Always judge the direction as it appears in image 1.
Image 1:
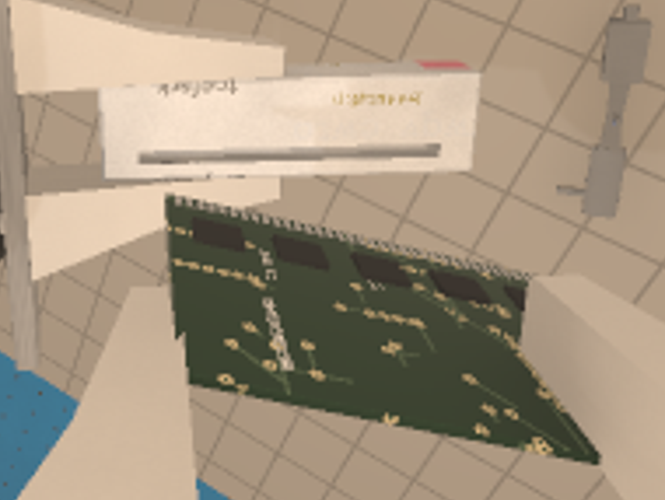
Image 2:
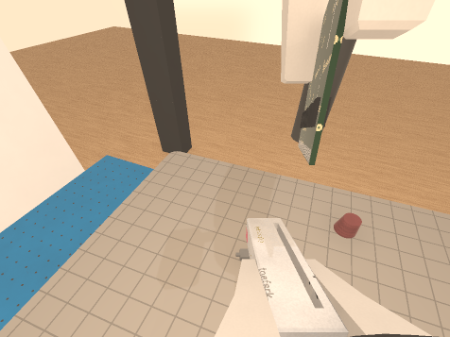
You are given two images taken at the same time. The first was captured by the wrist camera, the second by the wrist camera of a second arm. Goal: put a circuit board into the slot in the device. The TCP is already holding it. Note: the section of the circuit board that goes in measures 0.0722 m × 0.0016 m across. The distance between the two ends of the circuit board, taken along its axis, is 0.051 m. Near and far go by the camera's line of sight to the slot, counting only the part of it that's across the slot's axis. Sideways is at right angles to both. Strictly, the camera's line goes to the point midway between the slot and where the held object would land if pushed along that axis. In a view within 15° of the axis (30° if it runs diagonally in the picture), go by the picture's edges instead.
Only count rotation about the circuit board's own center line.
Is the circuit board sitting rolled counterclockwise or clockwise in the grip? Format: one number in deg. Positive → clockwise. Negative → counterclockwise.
15
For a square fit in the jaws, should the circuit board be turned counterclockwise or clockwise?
Counterclockwise
